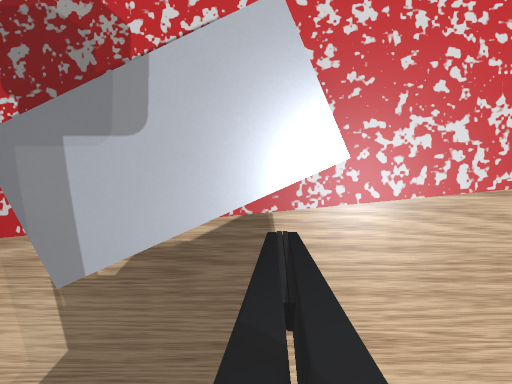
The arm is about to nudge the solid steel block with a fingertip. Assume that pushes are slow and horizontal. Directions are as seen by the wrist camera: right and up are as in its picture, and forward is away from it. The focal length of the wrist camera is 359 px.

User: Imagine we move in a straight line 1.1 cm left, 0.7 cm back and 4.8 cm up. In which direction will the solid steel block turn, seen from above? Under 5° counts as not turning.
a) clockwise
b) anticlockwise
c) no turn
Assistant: b

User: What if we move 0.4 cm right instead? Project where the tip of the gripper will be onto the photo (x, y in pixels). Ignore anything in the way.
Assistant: (291, 245)

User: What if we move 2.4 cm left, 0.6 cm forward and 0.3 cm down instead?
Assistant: (218, 251)
